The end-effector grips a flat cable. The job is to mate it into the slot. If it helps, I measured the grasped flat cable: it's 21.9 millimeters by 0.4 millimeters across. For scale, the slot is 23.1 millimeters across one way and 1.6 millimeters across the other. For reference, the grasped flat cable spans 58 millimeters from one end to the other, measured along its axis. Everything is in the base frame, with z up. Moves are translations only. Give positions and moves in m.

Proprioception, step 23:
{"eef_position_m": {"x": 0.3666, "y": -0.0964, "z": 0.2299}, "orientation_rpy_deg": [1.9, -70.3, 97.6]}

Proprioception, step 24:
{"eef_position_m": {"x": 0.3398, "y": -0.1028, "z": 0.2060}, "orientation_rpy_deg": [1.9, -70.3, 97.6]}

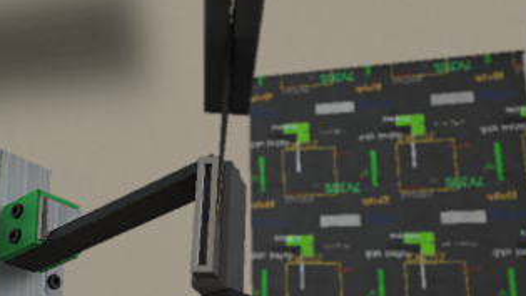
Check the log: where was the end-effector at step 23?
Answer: {"x": 0.3666, "y": -0.0964, "z": 0.2299}
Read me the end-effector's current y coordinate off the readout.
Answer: -0.1028
